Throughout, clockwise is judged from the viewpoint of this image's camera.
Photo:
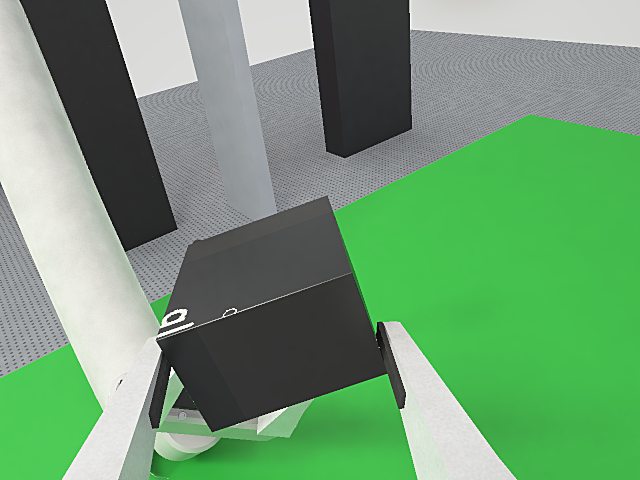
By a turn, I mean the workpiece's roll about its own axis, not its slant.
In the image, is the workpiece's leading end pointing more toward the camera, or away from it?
away
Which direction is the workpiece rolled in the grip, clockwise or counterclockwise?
counterclockwise
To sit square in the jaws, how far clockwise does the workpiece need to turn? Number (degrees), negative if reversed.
+18.9
